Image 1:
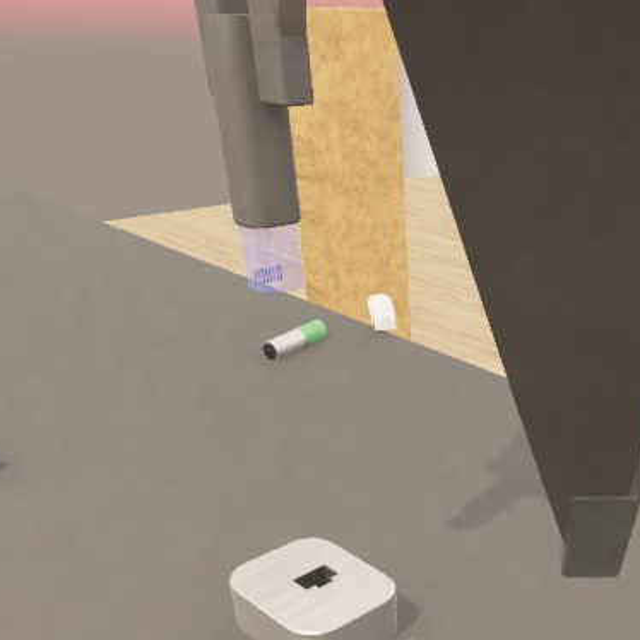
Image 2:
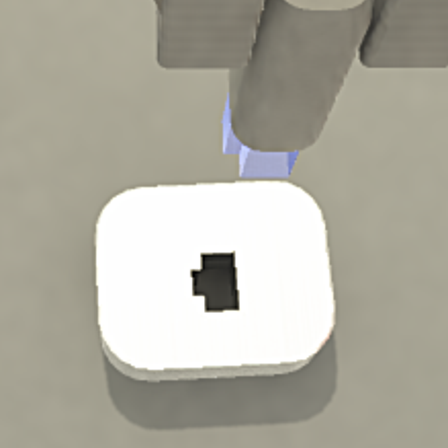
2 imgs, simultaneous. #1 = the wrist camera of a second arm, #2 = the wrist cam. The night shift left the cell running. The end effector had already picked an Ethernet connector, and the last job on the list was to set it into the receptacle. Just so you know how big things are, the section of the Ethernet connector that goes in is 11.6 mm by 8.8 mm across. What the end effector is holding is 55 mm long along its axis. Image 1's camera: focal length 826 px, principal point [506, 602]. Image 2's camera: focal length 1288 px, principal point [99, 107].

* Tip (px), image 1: [276, 287]
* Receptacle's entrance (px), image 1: [315, 577]
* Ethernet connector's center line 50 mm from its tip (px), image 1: [243, 44]
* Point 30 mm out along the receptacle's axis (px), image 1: [303, 491]
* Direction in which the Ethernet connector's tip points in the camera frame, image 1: [-0.02, 0.81, 0.59]
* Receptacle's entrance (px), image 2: [220, 281]
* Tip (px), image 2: [262, 137]
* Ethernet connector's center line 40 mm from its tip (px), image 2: [301, 16]
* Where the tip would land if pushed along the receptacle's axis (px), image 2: [216, 281]
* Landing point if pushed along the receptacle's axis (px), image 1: [316, 578]
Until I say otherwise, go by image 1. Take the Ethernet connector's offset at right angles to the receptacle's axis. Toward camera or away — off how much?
0.7 mm toward the camera.
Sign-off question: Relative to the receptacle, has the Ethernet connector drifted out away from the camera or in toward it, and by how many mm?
In toward the camera, 0.7 mm
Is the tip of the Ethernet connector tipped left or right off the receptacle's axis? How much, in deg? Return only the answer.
0 degrees
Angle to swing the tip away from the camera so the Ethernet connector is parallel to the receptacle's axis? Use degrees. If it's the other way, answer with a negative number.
0
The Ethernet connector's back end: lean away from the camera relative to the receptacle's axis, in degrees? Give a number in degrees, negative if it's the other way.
0
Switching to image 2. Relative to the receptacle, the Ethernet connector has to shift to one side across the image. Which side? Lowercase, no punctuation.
right
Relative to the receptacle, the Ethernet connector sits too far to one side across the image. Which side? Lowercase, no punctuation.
left
